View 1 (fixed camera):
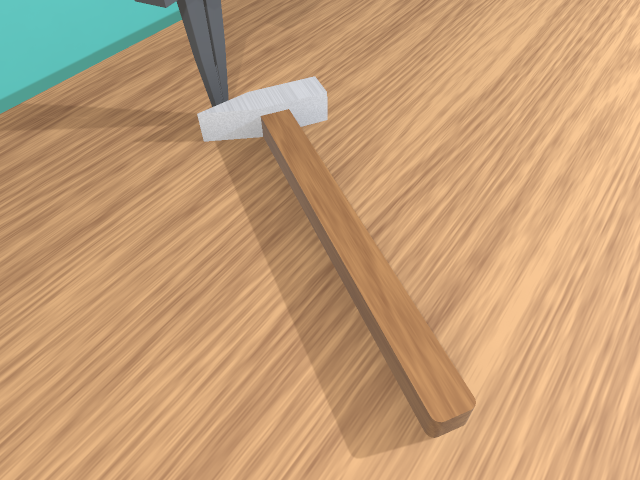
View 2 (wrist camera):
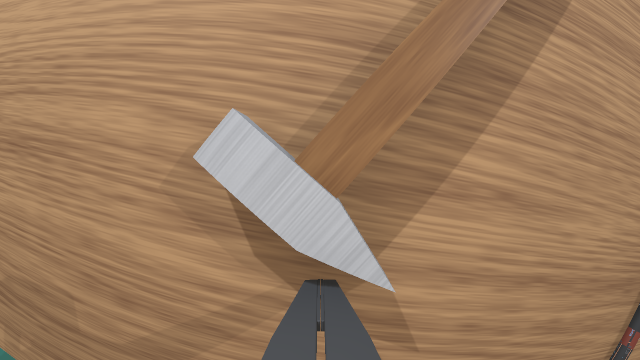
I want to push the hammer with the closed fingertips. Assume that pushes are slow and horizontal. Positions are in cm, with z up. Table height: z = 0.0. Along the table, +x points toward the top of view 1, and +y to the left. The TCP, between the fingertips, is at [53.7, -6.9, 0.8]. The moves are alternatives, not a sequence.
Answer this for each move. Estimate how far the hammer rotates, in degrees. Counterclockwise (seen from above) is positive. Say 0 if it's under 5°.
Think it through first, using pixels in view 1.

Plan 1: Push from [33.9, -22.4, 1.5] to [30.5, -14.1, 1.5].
Center of mass: [282, 124]
Path: [472, 318] to [309, 381]
Looking along the push, its line passes 20.1 cm left of the center of mass.
Pushing on the left turns it clockwise.
Answer: -18

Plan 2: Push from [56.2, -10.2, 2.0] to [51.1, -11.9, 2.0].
Center of mass: [282, 124]
Path: [265, 79] to [283, 116]
Looking along the push, its line passes 0.1 cm left of the center of mass.
That leaves almost no lever to turn it.
Answer: 0

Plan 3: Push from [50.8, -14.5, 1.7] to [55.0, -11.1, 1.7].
Center of mass: [282, 124]
Path: [318, 120] to [276, 90]
Looking along the push, its line passes 1.9 cm right of the center of mass.
Pushing on the right turns it counterclockwise.
Answer: 31

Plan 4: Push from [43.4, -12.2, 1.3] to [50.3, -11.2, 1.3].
Center of mass: [282, 124]
Path: [282, 195] to [273, 130]
Looking along the push, its line passes 0.8 cm left of the center of mass.
The fingertip meets that side 76° from head-on, so it slides along it, and the force ends up right of the center of mass.
That turns it counterclockwise.
Answer: 10

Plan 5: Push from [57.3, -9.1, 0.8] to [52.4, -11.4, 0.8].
Center of mass: [282, 124]
Path: [254, 85] to [278, 119]
Looking along the push, its line passes 0.1 cm left of the center of mass.
That leaves almost no lever to turn it.
Answer: 0
